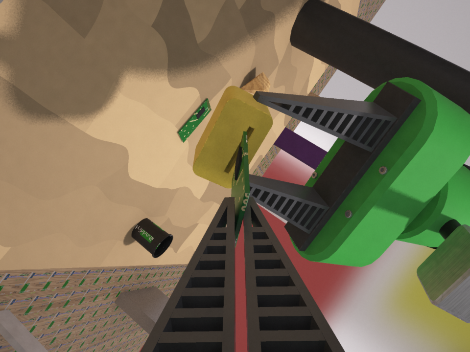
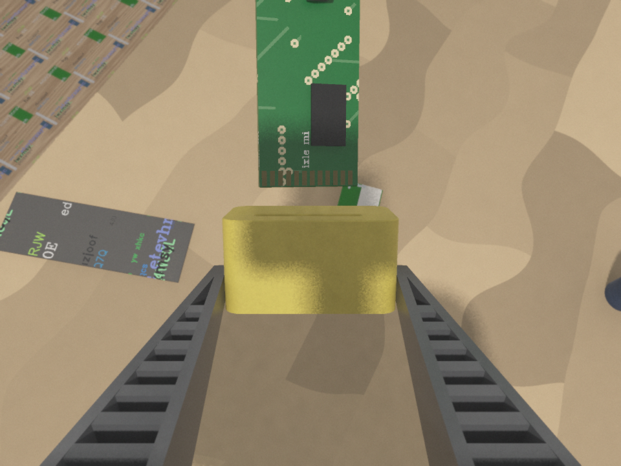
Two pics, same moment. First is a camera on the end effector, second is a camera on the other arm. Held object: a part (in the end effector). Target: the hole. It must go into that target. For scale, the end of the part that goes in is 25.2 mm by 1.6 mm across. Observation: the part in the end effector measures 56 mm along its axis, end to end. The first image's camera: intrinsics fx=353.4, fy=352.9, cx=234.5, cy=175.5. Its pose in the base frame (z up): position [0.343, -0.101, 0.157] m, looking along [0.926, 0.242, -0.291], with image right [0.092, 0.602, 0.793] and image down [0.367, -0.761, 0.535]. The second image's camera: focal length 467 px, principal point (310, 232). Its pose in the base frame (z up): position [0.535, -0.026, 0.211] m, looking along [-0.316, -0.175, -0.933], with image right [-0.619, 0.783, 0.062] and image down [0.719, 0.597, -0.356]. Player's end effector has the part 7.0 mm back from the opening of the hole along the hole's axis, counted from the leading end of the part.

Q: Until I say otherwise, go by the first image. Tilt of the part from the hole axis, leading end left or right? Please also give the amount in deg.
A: 3 degrees right
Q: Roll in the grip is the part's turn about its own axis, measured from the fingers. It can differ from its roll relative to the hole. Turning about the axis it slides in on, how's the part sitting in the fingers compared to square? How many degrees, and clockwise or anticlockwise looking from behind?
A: 13 degrees clockwise
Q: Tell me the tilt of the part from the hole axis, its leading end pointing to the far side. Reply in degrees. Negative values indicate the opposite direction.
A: 2
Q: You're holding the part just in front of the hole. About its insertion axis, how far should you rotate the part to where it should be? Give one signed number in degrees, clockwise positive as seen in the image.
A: +16°
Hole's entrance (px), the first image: (238, 151)
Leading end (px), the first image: (239, 156)
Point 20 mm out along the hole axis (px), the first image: (240, 170)
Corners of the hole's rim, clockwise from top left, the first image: (249, 126), (254, 129), (228, 173), (223, 171)
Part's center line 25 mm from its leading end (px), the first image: (238, 181)
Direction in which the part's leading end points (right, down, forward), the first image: [0.01, -0.45, 0.89]
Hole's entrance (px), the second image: (308, 214)
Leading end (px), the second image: (309, 186)
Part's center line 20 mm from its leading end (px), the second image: (309, 104)
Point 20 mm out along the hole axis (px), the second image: (307, 133)
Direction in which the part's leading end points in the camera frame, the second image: [0.00, 0.99, 0.15]
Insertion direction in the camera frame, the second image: [0.00, 0.98, 0.20]
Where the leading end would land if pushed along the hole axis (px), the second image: (309, 214)
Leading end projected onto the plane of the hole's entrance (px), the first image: (238, 150)
